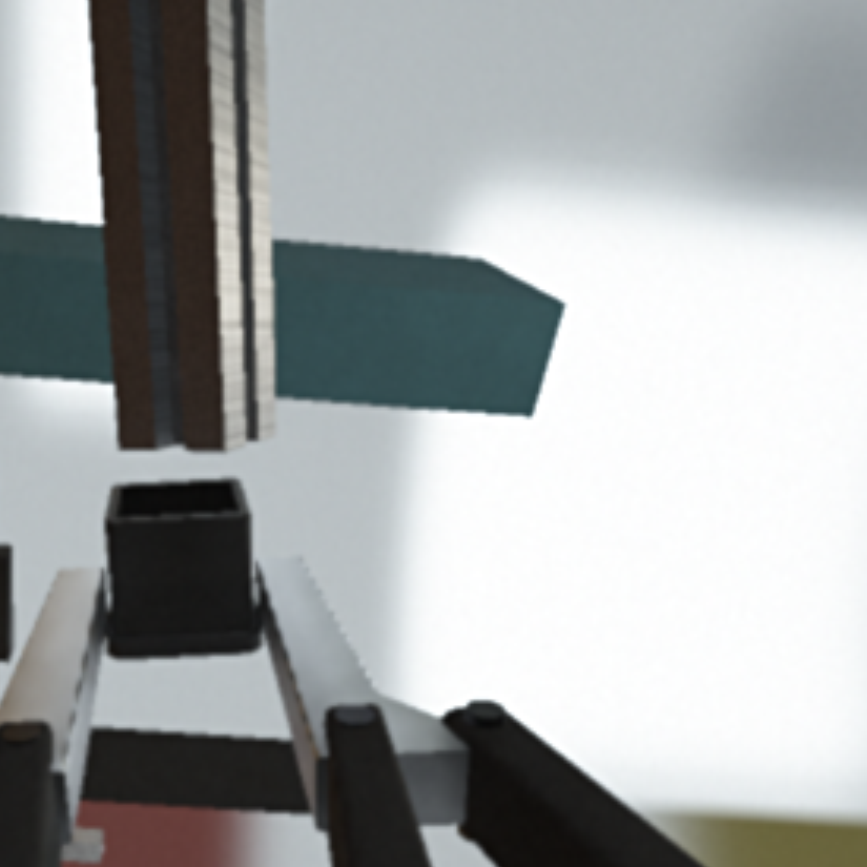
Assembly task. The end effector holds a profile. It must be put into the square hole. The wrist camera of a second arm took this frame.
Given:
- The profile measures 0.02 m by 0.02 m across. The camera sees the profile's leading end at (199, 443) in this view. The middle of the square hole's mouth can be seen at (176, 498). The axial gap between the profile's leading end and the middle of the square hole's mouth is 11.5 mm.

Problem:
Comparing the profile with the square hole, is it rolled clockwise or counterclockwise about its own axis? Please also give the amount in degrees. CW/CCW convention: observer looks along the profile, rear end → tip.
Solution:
Clockwise, 30 degrees

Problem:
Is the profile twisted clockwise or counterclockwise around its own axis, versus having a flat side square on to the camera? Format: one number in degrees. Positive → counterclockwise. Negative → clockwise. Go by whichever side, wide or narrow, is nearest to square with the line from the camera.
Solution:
-28

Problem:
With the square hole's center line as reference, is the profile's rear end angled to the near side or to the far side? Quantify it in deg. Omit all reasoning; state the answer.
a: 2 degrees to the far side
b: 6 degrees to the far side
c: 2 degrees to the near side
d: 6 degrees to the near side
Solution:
b

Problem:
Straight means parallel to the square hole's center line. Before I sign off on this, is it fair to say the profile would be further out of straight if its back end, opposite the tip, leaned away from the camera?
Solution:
Yes

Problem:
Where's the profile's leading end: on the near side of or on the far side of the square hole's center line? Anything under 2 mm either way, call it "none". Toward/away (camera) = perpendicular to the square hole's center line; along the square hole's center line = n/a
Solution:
Near side

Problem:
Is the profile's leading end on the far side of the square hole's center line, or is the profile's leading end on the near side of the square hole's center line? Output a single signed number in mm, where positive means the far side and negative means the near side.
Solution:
-6.9

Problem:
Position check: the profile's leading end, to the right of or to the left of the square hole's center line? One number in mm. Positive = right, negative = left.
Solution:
4.4

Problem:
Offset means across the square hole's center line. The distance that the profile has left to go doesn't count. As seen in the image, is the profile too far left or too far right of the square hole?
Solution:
Too far right
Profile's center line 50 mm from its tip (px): (183, 124)
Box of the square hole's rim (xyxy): [114, 479, 240, 518]
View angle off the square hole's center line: 74 degrees
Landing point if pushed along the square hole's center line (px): (201, 507)
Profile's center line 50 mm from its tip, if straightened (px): (185, 118)
